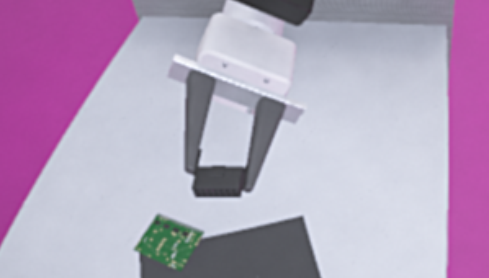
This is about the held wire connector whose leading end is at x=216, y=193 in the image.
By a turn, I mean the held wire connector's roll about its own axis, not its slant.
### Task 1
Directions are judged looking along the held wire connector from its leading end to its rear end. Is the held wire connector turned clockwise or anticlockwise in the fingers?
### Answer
anticlockwise
